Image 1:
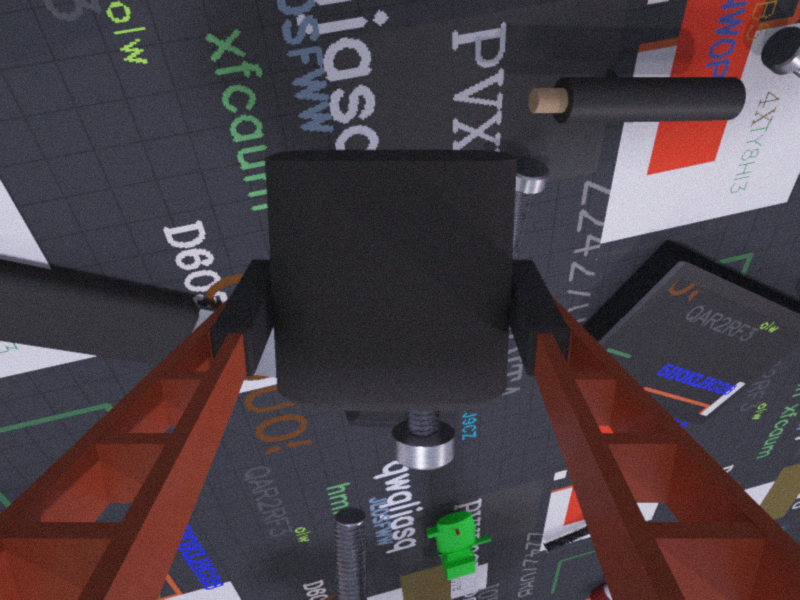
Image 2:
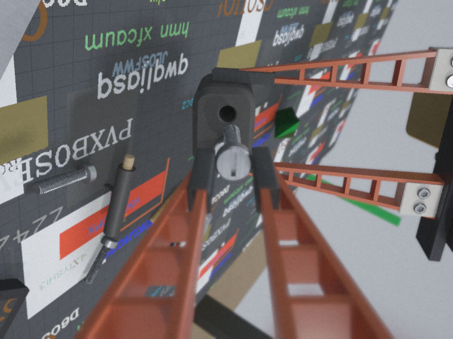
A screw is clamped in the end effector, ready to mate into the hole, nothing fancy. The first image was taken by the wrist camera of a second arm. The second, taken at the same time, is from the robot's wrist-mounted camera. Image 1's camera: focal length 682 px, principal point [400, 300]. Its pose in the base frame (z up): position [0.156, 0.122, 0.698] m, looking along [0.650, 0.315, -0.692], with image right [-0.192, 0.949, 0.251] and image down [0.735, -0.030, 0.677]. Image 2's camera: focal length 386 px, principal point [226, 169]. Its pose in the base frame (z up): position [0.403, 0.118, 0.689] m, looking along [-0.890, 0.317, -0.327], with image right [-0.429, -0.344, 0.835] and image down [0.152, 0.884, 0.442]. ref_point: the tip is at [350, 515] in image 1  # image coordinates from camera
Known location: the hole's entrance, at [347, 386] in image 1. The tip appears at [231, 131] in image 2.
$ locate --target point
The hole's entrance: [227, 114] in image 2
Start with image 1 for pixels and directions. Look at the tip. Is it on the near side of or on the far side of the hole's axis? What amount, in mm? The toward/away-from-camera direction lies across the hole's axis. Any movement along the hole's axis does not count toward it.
near side, 1.9 mm
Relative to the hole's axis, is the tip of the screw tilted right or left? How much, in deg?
0°
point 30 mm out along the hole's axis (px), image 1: [350, 534]
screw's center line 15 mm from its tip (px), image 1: [351, 586]
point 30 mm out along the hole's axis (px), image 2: [226, 135]
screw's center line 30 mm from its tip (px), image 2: [233, 160]
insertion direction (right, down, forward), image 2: [0.01, -0.39, 0.92]
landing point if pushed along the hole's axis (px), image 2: [231, 114]
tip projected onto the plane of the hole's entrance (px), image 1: [347, 390]
